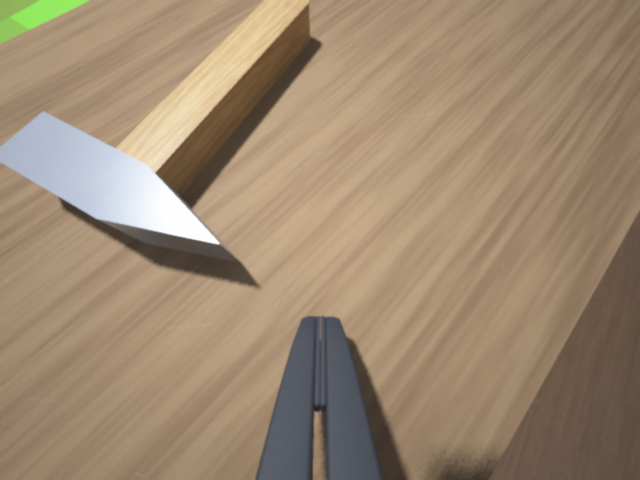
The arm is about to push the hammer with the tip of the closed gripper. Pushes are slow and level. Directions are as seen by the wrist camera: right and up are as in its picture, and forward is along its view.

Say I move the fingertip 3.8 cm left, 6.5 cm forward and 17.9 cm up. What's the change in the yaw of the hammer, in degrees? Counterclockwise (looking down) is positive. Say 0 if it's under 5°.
10

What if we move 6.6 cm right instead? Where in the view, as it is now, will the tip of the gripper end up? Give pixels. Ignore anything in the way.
[475, 319]

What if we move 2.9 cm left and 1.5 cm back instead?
[242, 332]
